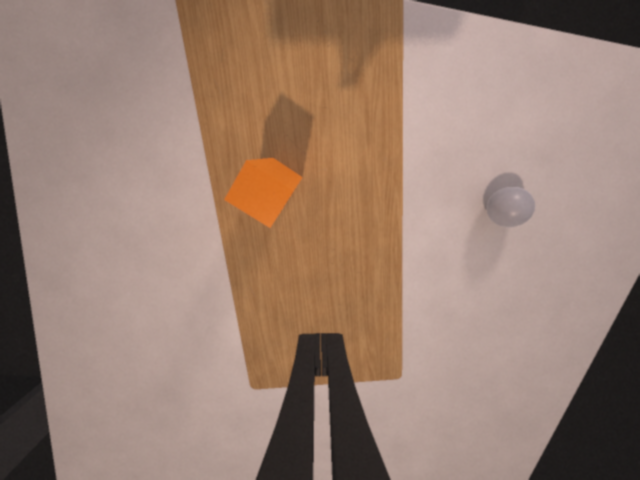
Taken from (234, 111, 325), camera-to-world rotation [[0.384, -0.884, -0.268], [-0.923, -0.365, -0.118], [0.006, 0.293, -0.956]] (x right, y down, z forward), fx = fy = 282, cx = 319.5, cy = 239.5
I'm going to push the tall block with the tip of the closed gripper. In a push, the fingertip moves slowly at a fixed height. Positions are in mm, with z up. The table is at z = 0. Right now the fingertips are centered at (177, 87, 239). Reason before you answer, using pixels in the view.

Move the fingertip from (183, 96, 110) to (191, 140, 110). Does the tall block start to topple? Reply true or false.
Center of mass: (271, 186)
Path: (311, 225) to (261, 193)
The push is 110 mm up, and the edge of the base is 19 mm past the center of mass.
Tipping takes table friction over about 0.2, and most tables have more.
Answer: true
